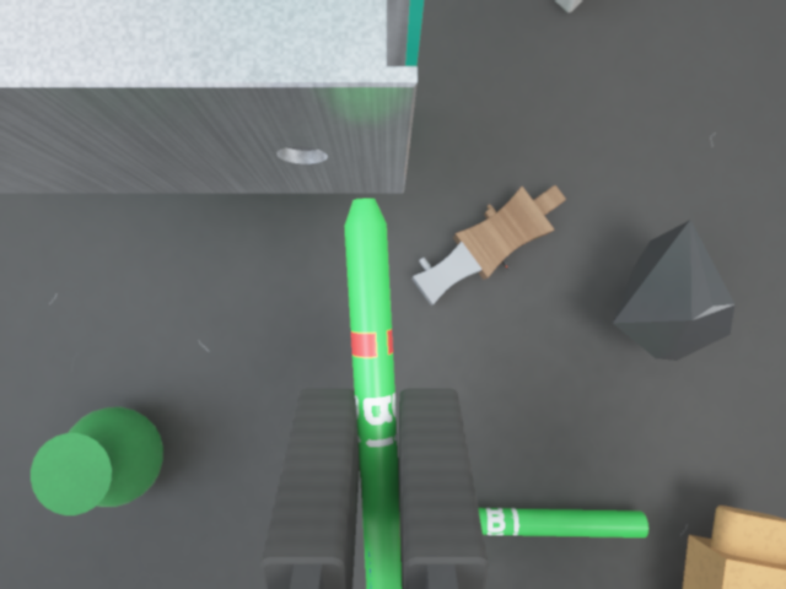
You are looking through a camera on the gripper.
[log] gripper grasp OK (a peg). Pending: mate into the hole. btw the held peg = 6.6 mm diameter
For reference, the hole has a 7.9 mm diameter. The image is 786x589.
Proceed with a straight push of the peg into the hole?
No. Tilt the peg's tail end 4.0° left and 10.4° to the near side, pivoting on its tip. Shift the peg 9.7 mm left and 1.3 mm to the far side. Then push it straight in.

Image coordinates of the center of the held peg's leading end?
x=364, y=199

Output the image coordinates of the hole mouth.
x=302, y=155

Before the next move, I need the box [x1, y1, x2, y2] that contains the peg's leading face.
[353, 198, 374, 200]

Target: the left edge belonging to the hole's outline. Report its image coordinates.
x=276, y=154

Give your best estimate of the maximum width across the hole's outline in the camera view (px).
50

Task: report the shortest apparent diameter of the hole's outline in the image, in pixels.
17

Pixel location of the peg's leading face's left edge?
x=353, y=200

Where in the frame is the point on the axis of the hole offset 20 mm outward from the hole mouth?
x=301, y=281

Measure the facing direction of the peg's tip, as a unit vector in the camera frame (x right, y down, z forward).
[-0.05, -0.99, -0.13]

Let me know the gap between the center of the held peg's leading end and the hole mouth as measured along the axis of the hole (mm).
7.2

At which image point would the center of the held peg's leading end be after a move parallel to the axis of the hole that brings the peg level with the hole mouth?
x=364, y=154
